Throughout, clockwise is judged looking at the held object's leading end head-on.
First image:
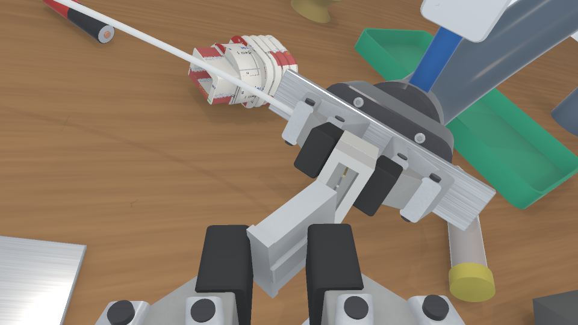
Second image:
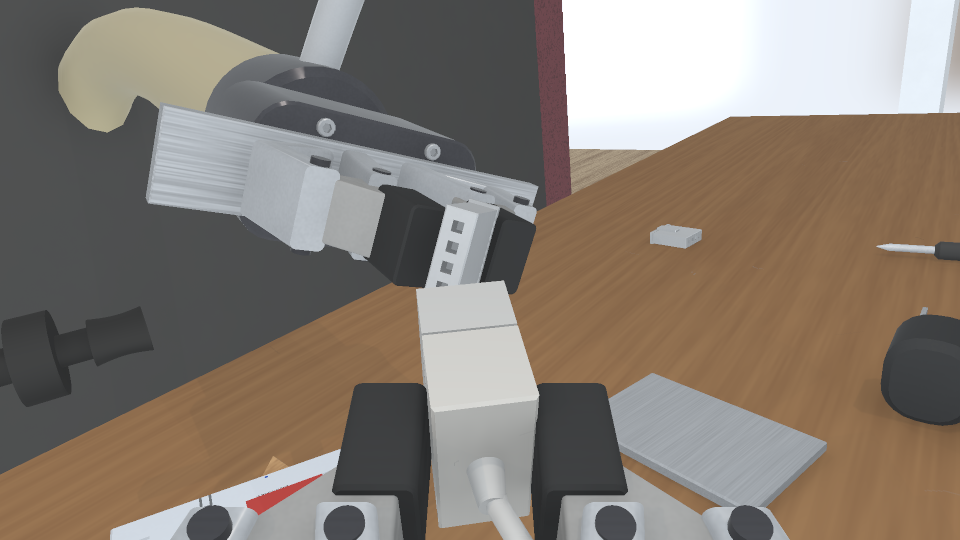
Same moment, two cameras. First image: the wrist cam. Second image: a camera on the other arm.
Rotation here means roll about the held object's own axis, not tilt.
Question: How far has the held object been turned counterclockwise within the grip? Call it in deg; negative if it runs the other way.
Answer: -2
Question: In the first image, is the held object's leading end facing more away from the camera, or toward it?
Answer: away
